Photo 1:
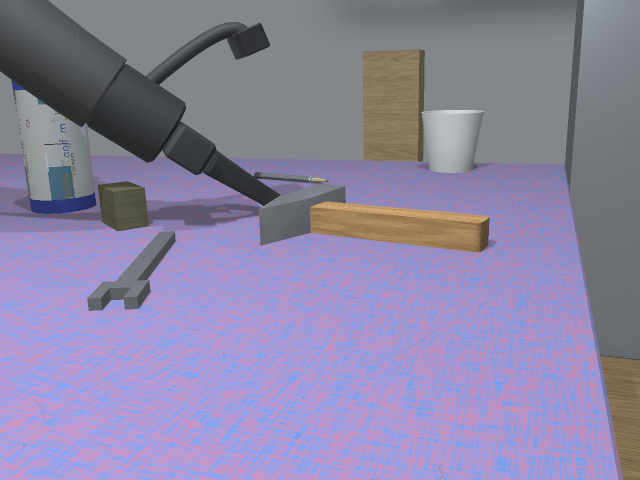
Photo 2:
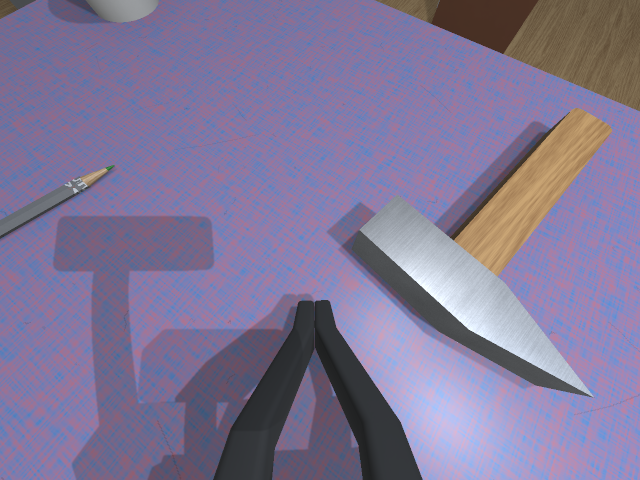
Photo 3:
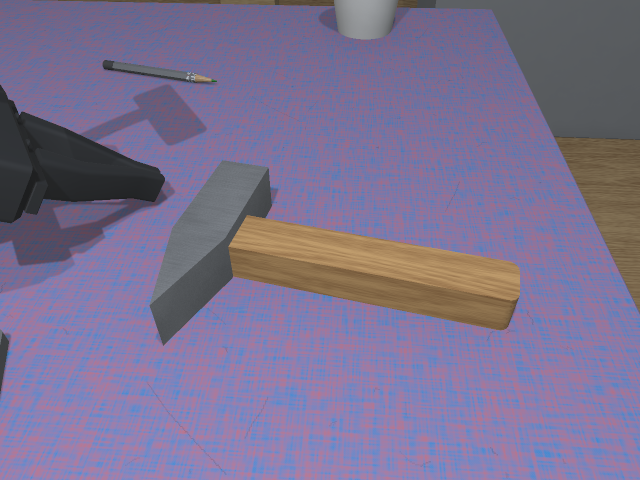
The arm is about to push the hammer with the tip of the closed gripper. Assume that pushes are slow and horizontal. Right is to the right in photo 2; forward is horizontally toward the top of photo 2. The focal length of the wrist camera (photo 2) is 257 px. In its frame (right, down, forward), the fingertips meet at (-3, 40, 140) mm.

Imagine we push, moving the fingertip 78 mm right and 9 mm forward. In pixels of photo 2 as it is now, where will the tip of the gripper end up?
(453, 297)

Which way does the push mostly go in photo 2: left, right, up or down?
right

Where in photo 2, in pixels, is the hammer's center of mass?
(446, 274)

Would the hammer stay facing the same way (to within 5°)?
No
